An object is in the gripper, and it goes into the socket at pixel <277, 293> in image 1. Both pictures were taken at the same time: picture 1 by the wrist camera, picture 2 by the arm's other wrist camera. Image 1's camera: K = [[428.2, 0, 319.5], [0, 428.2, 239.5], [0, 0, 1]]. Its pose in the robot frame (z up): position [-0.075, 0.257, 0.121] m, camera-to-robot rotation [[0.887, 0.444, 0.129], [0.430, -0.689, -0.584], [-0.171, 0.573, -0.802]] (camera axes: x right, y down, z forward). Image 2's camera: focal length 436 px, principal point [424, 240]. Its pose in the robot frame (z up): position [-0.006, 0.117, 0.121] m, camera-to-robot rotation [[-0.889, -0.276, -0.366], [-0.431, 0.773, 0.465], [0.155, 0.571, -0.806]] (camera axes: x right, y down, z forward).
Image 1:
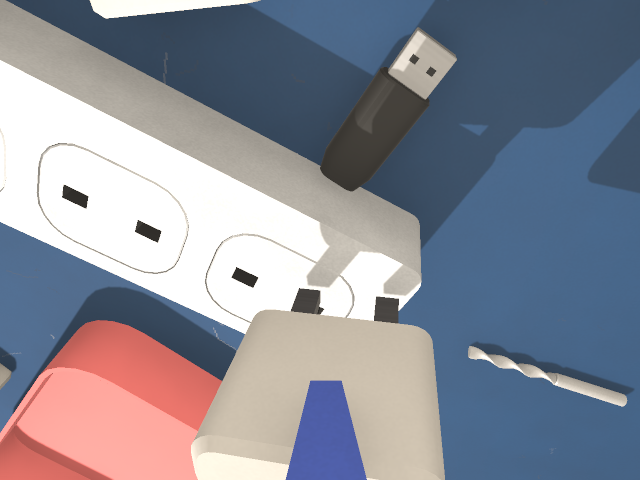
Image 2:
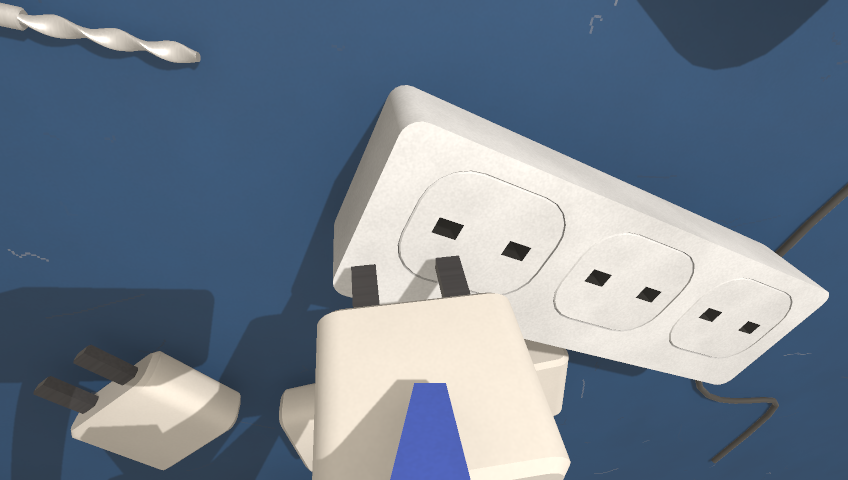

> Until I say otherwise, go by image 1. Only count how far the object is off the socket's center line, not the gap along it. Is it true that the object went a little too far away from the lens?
No
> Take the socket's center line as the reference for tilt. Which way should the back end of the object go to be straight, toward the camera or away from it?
Away from the camera, by 7°.
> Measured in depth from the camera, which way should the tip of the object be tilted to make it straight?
Toward the camera
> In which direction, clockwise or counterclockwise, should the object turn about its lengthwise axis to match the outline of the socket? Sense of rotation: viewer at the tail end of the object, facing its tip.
Clockwise
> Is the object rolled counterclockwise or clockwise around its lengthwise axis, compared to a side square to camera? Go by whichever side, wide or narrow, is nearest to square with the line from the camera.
Counterclockwise
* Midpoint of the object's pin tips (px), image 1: [348, 298]
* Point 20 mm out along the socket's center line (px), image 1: [259, 344]
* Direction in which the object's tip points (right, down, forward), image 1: [0.17, -0.46, 0.87]
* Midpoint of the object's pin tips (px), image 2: [405, 264]
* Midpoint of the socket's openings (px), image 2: [483, 240]
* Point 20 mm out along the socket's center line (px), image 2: [505, 289]
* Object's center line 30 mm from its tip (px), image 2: [422, 364]
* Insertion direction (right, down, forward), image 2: [-0.15, -0.57, 0.81]
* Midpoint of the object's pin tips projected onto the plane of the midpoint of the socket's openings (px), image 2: [404, 259]
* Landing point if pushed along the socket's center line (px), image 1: [349, 292]
